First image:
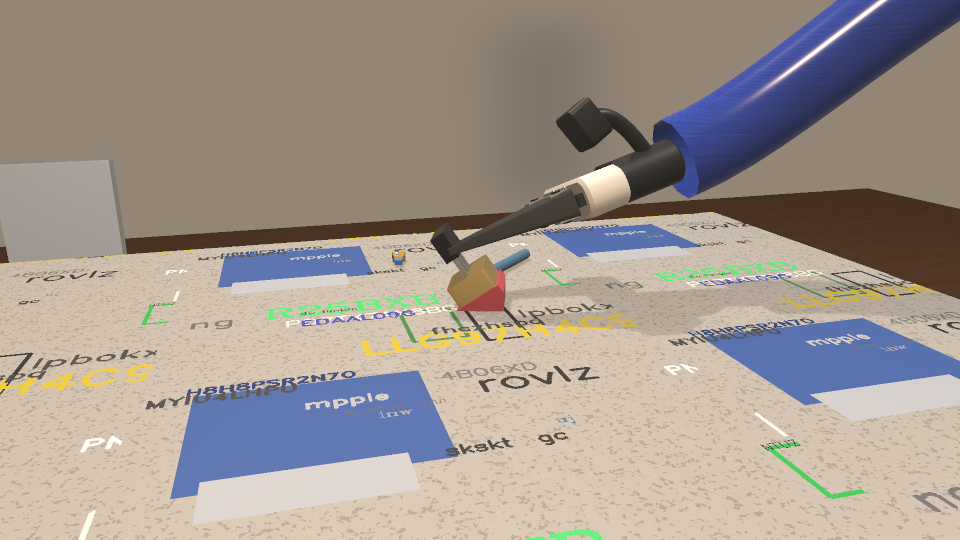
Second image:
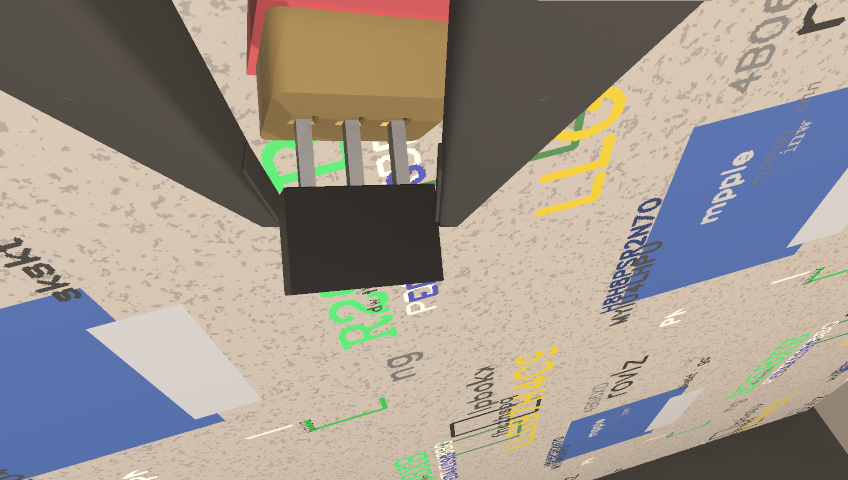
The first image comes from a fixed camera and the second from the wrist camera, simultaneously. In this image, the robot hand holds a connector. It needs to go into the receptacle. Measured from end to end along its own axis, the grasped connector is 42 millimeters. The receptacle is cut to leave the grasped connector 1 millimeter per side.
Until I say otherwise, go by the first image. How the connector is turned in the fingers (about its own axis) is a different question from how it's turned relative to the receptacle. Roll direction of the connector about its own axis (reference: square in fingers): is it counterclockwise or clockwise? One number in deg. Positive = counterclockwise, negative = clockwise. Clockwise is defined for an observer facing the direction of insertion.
-21
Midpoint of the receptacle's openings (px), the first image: (467, 271)
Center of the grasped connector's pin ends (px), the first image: (466, 270)
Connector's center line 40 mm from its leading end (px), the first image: (440, 233)
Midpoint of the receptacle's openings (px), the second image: (351, 121)
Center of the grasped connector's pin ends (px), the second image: (350, 122)
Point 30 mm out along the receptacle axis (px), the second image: (360, 239)
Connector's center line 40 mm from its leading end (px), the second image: (363, 280)
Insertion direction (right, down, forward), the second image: [-0.09, -0.99, 0.08]
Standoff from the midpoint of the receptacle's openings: 0.3 mm
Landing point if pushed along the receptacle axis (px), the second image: (350, 121)
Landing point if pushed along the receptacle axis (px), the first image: (467, 271)

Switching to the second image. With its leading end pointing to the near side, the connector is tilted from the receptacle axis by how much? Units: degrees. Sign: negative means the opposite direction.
0

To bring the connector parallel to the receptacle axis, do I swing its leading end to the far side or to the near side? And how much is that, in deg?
0°
